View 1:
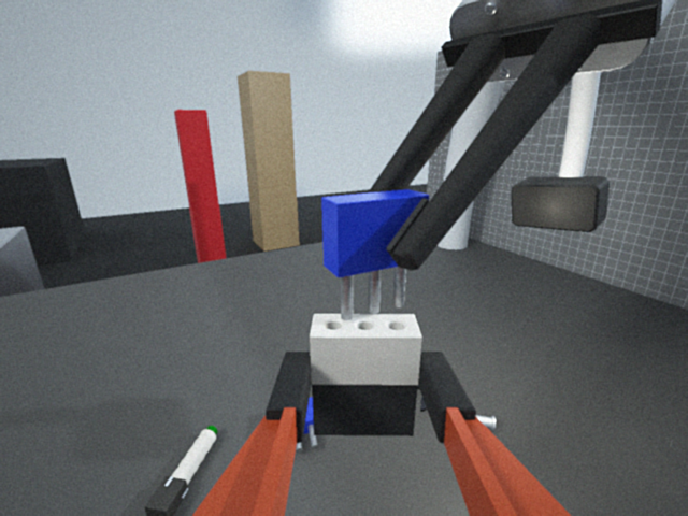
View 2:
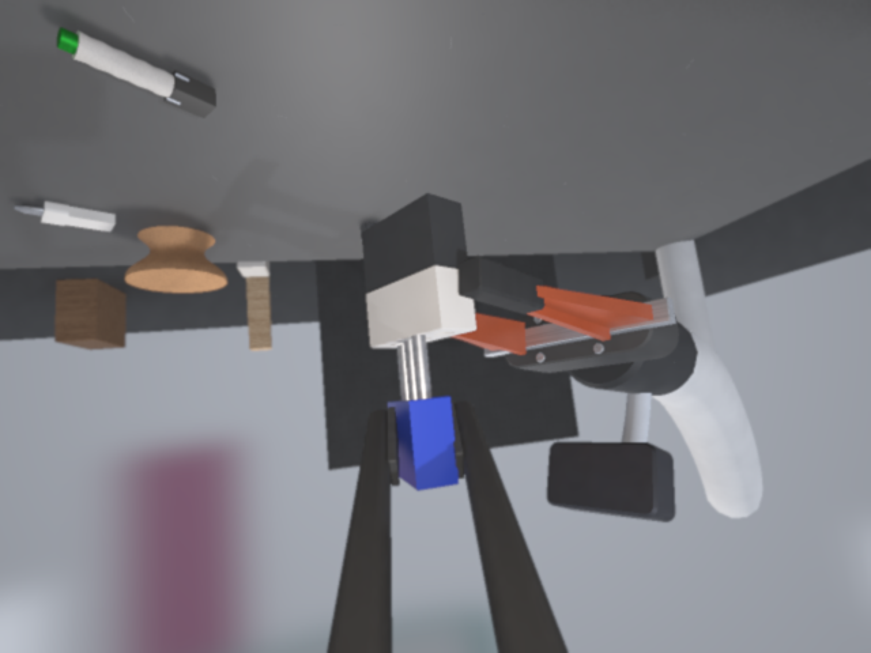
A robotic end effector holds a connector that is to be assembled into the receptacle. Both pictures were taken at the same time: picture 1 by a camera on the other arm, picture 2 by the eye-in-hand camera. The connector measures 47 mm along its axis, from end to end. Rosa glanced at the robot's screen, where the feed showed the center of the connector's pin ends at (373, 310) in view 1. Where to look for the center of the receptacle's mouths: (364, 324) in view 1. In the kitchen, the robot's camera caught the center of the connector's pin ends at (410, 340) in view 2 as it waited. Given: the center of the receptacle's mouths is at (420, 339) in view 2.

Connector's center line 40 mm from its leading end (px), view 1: (376, 213)
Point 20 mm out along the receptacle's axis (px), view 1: (365, 276)
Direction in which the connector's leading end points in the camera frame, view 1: [0.01, 0.94, 0.34]
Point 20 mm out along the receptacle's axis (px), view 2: (426, 393)
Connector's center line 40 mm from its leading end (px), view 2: (420, 458)
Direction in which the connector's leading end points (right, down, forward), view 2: [-0.10, -0.98, 0.15]
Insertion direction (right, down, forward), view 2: [-0.10, -0.98, 0.15]
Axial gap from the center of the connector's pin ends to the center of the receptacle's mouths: 1.3 mm
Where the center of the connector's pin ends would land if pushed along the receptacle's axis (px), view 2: (409, 337)
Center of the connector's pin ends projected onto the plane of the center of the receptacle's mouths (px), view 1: (373, 313)

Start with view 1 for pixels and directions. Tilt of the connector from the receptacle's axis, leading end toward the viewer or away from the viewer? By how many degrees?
0°

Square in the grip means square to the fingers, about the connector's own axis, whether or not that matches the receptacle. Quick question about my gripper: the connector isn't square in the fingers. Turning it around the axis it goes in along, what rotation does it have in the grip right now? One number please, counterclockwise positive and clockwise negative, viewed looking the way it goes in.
-14°

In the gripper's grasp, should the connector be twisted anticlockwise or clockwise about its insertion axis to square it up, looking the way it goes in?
Anticlockwise

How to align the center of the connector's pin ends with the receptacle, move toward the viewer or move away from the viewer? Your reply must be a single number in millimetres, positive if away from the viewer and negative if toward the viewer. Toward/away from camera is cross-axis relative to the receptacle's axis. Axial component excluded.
-8.6

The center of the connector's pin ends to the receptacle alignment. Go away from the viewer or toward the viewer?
Toward

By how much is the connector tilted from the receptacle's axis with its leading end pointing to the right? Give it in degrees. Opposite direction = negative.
0

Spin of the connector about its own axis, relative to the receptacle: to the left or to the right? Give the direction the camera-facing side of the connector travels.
Right

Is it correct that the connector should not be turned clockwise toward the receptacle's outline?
No

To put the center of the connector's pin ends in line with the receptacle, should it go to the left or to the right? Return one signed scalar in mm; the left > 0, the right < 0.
3.3

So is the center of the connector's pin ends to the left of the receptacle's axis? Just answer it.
No
